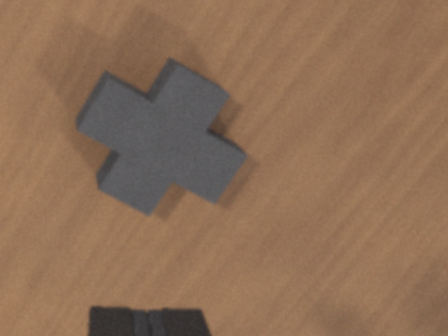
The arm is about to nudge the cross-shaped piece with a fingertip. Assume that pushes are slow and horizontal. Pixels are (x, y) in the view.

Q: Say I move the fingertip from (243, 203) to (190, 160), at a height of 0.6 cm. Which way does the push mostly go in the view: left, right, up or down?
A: left

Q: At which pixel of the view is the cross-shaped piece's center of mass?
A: (159, 136)

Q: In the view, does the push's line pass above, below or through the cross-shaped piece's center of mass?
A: Through it

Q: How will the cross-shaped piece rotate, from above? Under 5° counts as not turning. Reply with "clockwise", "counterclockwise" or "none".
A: none
